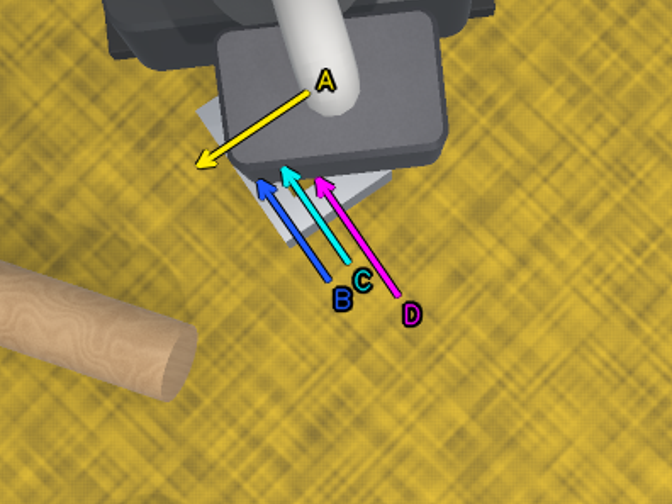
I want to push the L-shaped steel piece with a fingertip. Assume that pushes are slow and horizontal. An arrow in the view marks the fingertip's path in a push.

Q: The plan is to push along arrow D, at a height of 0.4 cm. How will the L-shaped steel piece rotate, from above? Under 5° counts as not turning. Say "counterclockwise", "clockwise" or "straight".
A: counterclockwise

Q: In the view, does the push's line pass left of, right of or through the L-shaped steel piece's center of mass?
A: Right of it

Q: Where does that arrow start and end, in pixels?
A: From (397, 295) to (318, 180)
